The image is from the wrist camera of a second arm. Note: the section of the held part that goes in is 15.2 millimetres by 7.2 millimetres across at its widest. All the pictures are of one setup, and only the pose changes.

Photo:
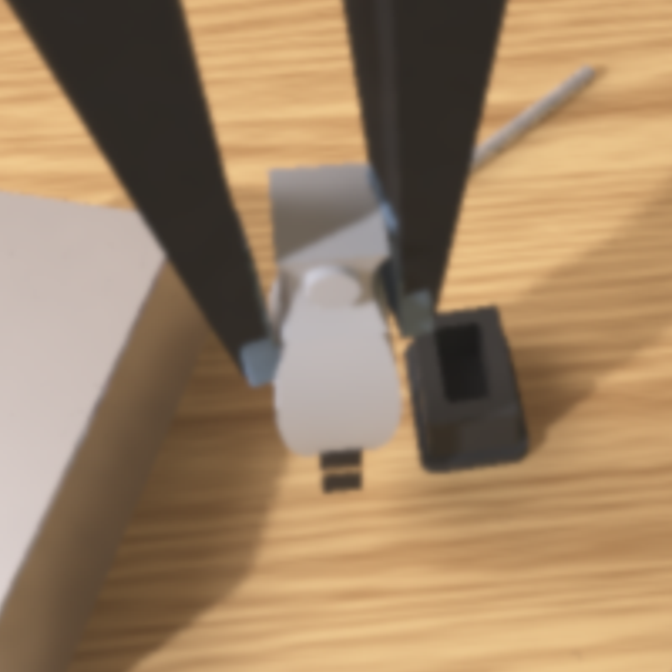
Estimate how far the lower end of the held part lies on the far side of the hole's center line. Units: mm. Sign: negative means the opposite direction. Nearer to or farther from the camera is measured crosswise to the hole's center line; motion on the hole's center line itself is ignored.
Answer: -17
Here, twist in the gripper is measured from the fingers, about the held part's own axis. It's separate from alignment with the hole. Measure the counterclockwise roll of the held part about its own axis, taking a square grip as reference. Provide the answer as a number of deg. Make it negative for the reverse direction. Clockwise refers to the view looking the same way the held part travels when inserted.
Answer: -12
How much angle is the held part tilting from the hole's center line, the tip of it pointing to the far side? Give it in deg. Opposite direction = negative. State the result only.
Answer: -2
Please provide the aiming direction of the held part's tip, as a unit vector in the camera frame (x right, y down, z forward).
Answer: [-0.04, 0.63, 0.77]

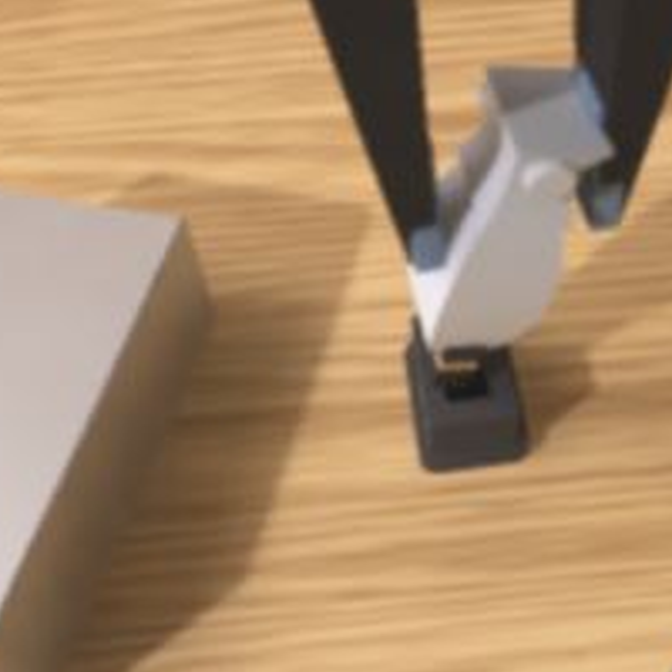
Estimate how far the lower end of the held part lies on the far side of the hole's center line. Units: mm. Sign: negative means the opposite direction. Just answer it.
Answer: -1
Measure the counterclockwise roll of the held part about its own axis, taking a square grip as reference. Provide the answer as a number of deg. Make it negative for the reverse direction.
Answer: -1
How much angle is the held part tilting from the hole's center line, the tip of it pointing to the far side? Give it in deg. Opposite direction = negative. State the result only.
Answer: -1
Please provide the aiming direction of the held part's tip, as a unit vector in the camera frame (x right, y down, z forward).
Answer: [-0.25, 0.60, 0.76]

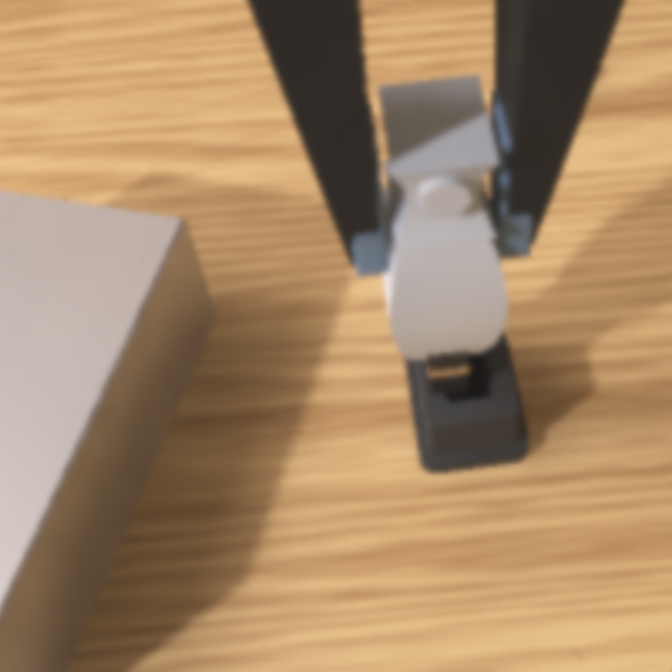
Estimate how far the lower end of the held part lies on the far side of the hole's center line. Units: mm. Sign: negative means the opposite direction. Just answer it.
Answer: -1
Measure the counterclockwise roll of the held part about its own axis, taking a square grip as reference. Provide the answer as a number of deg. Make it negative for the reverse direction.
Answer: 0
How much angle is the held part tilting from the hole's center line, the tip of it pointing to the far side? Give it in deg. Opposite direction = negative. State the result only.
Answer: 2
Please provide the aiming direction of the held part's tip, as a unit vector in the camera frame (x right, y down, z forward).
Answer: [0.02, 0.57, 0.82]

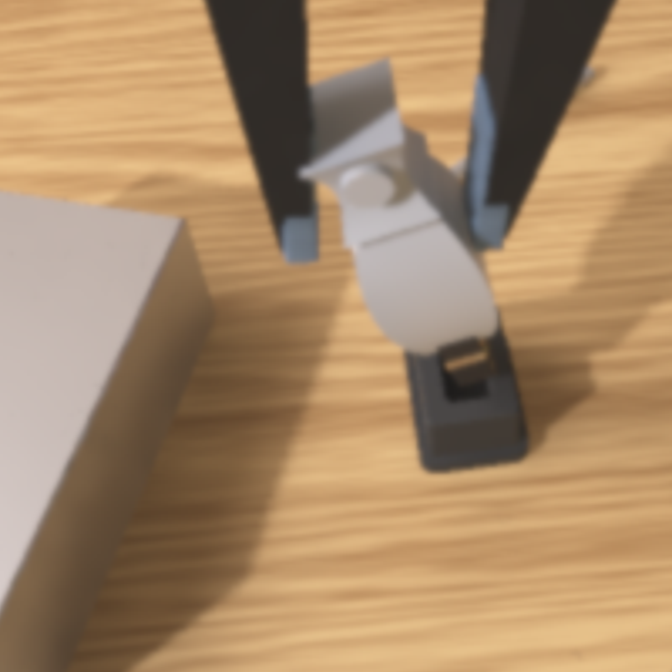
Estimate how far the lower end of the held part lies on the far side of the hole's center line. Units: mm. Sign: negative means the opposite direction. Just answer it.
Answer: -2
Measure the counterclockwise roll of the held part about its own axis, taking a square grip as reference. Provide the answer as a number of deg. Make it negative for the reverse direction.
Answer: 0
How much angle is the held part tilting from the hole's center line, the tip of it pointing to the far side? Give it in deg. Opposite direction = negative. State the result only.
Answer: 1
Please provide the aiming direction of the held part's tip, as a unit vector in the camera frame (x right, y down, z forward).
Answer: [0.31, 0.55, 0.78]

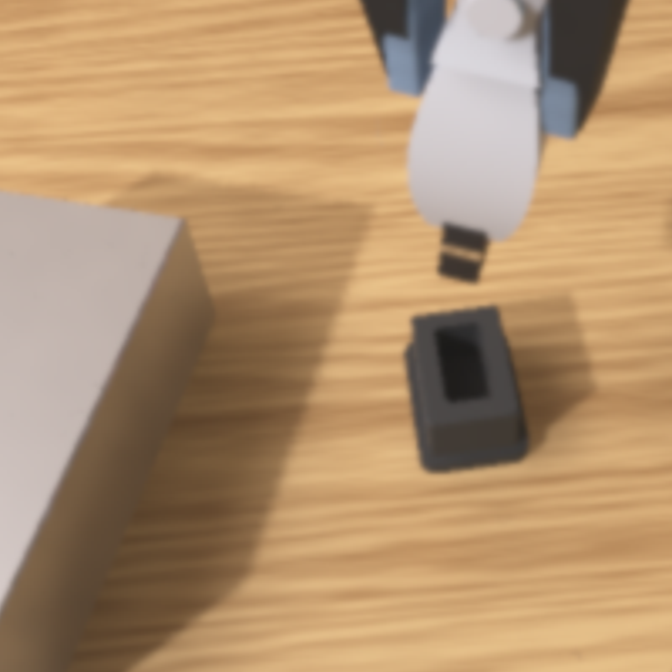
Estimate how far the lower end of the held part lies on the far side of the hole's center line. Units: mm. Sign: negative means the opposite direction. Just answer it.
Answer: 5
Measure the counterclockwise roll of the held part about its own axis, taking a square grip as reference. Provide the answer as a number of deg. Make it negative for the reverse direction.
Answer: 10
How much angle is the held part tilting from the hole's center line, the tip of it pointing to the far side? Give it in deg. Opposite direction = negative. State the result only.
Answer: -1
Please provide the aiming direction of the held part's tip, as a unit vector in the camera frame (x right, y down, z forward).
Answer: [-0.07, 0.61, 0.79]

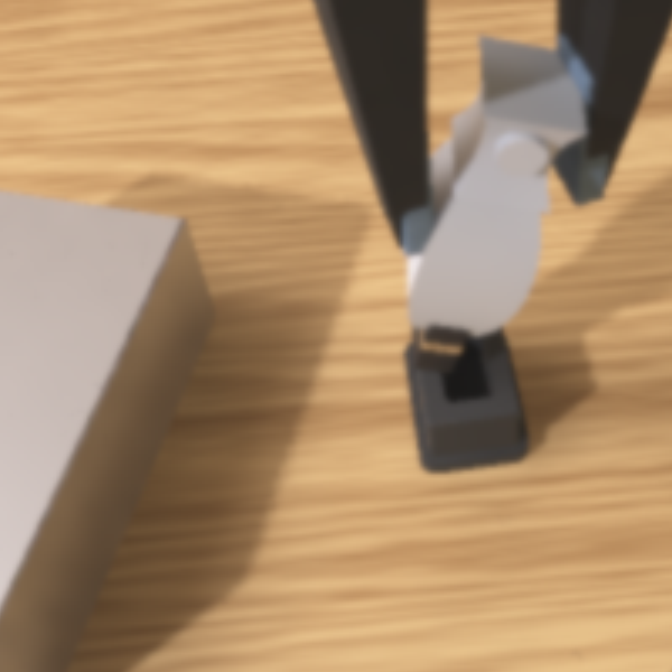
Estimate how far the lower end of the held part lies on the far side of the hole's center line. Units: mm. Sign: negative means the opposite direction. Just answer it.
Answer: 2
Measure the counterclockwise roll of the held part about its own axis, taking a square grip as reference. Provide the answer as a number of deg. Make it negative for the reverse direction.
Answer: -20
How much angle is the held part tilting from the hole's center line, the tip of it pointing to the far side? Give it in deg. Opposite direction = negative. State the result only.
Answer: -2
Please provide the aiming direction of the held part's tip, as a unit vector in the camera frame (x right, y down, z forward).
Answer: [-0.23, 0.61, 0.75]

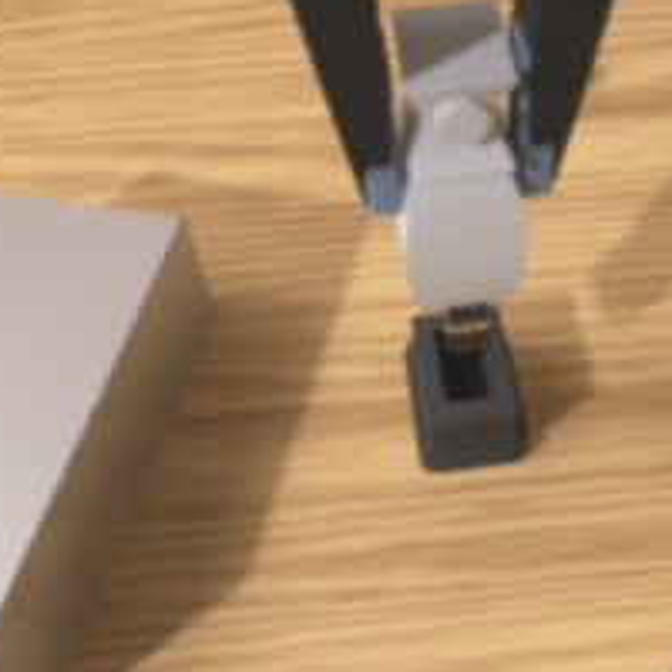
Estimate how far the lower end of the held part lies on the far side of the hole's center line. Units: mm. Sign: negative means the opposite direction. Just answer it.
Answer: 0
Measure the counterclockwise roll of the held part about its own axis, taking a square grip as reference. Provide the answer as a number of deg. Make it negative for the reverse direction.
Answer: 0
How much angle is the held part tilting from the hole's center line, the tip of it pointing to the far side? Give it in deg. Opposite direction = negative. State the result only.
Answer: 0
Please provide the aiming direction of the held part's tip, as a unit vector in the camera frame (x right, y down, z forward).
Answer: [0.04, 0.60, 0.80]

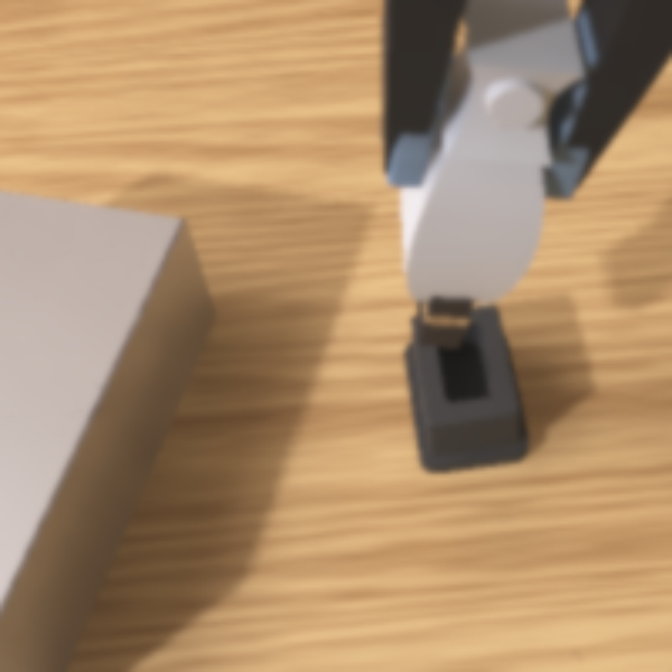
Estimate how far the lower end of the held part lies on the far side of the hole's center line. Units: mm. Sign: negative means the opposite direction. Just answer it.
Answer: -3
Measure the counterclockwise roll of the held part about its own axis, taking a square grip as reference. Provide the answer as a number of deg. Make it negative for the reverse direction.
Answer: 0
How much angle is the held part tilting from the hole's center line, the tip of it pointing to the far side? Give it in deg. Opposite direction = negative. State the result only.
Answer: -1
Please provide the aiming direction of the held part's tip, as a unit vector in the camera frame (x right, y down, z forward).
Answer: [-0.17, 0.61, 0.77]
